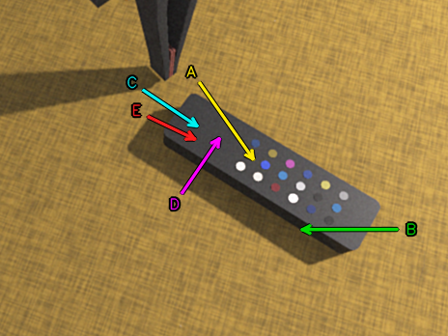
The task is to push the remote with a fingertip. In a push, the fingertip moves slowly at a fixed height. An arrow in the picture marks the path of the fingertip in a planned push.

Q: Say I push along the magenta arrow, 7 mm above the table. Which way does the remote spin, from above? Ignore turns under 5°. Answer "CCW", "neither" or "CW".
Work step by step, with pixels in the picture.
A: The push goes from [182, 193] to [219, 138].
In the picture, it goes mostly up.
The center of mass is at [266, 171].
The push's line passes left of the center of mass.
Pushing up, left of the center of mass, turns it clockwise.
Answer: CW
